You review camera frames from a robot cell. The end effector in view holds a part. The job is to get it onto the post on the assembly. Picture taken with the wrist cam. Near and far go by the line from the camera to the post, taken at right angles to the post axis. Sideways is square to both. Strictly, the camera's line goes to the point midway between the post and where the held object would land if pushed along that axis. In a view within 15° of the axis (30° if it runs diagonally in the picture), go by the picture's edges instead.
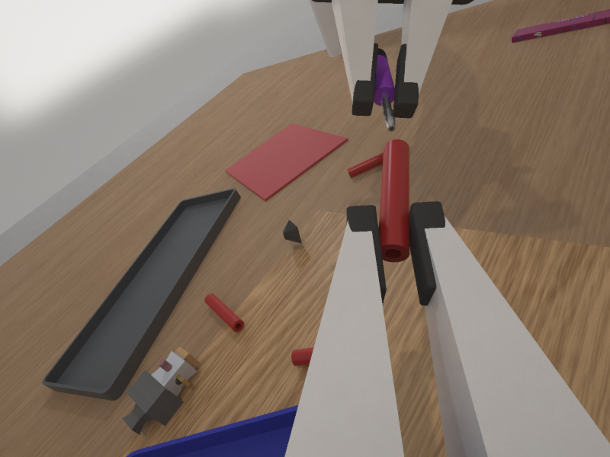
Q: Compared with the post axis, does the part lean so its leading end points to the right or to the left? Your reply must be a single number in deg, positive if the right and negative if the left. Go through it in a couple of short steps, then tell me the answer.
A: Leading end at [396, 148]
50 mm back along its center line: [393, 253]
If it were straight, that would be at [420, 252]
The difference has a component of 26.7 px to the left
At about 3.38 px/mm, that's 26.7 / 3.38 = 7.9 mm
Its back end leans asin(7.9 / 50) = 9° that way, so its leading end points to the right
=> 9

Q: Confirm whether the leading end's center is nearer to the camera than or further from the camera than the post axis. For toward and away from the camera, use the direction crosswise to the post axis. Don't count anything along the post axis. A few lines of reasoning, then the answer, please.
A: Leading end at [396, 148], post at [391, 128]
Gap along the axis ≈ 20.2 mm
Pushed straight on, it lands at [389, 119]
Its miss has a component of 10.0 px nearer to the camera
Scale that way ≈ 1.91 px/mm
Offset = 10.0 / 1.91 = 5.2 mm
=> nearer
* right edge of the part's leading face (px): [409, 146]
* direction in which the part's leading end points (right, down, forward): [0.18, -0.78, 0.59]
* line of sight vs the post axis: 37 degrees
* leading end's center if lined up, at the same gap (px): [398, 158]
